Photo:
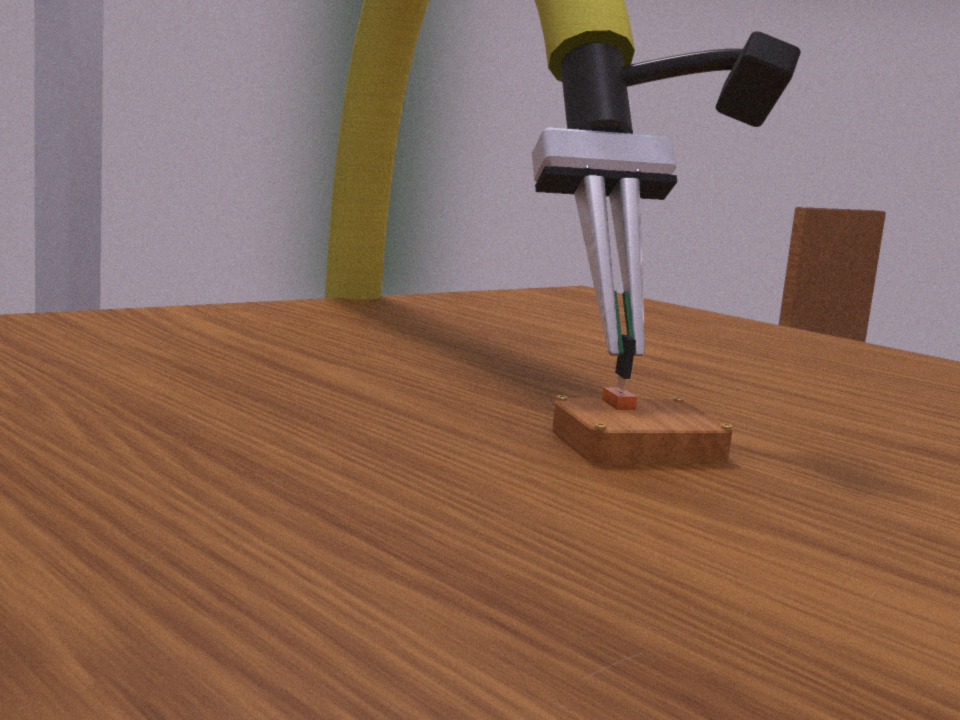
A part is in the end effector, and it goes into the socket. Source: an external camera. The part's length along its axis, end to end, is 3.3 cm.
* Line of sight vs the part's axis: 77 degrees
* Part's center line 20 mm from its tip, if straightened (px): x=624, y=356
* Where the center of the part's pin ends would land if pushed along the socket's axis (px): x=620, y=391
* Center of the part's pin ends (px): x=620, y=388
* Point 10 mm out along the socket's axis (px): x=621, y=375
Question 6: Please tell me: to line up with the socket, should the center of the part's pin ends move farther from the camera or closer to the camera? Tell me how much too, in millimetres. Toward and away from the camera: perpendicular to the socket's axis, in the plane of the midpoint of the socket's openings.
Can't tell exactly from this view: probably between 10 mm closer and 2 mm farther. A closer look or another angle would help.
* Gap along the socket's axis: 2 mm
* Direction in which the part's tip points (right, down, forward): [-0.12, 0.97, 0.21]
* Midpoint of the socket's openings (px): x=620, y=391
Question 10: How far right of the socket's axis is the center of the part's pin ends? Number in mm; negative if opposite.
0
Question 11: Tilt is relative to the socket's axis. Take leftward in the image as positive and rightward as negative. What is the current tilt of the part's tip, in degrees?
2°
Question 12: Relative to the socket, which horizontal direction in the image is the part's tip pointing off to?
Left
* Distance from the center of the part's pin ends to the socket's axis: 0 mm
